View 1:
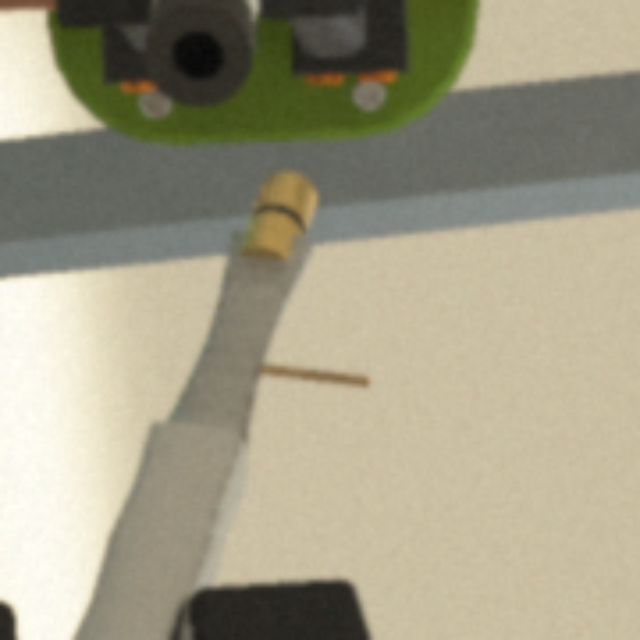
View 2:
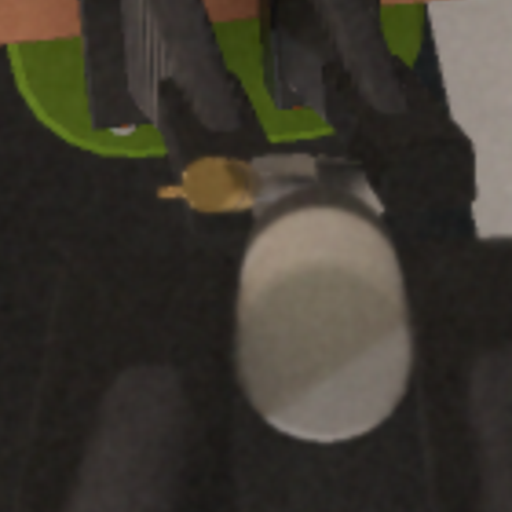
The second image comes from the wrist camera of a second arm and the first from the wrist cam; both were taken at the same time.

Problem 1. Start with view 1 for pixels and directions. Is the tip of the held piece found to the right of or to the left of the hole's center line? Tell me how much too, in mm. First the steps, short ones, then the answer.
Tip at (289, 193), hole at (197, 56)
Gap along the axis ≈ 30.4 mm
Pushed straight in, it lands at (295, 48)
Its miss has a component of 96.2 px to the right
Scale that way ≈ 10.82 px/mm
Offset = 96.2 / 10.82 = 8.9 mm
Answer: 8.9 mm right
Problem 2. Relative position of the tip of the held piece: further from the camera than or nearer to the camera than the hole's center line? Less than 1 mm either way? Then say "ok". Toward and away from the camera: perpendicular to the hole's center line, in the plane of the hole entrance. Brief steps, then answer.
View 1: tip at (289, 193), hole at (197, 56)
View 2: tip at (207, 184), hole at (319, 260)
Let g be the gap along the axis, d the offset away from view 1's camera, and s the offset to the right in view 1
s ≈ 8.9 mm
In view 1 it looks 9.5 mm out along the axis: 0.38 g + 0.92 d - 0.06 s = 9.5
In view 2 it looks 6.7 mm out along the axis: 0.21 g - 0.97 d - 0.14 s = 6.7
Solving: g = 30.3 mm, d = -1.6 mm
Answer: Nearer
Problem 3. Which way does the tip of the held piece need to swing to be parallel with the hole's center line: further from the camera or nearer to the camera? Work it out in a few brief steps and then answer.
Tip at (289, 193)
30 mm back along its center line: (198, 458)
If it were straight, that would be at (281, 395)
The difference has a component of 79.9 px further from the camera
At about 12.66 px/mm, that's 79.9 / 12.66 = 6.3 mm
Its back end leans asin(6.3 / 30) = 12° that way, so its tip points nearer to the camera
Answer: Further
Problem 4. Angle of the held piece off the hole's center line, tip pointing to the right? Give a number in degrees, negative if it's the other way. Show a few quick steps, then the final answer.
Tip at (289, 193)
30 mm back along its center line: (198, 458)
If it were straight, that would be at (281, 395)
The difference has a component of 75.6 px to the left
At about 15.12 px/mm, that's 75.6 / 15.12 = 5.0 mm
Its back end leans asin(5.0 / 30) = 10° that way, so its tip points to the right
Answer: 10
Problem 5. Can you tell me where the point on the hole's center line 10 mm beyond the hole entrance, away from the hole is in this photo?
(191, 99)
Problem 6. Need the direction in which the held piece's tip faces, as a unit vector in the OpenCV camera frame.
[0.27, -0.64, 0.72]
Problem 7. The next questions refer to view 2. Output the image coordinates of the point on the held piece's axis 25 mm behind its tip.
(272, 186)
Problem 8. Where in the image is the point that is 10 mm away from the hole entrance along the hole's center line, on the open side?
(318, 231)
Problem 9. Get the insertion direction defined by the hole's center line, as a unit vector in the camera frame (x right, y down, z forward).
[-0.01, 0.05, -1.00]
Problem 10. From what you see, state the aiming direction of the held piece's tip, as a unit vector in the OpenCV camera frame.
[-0.22, -0.13, -0.97]
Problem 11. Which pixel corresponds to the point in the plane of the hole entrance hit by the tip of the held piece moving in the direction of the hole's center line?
(186, 262)
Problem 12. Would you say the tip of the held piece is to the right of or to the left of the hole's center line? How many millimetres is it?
9.0 mm left
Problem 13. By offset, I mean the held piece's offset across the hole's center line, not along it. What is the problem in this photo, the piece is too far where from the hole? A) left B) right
A
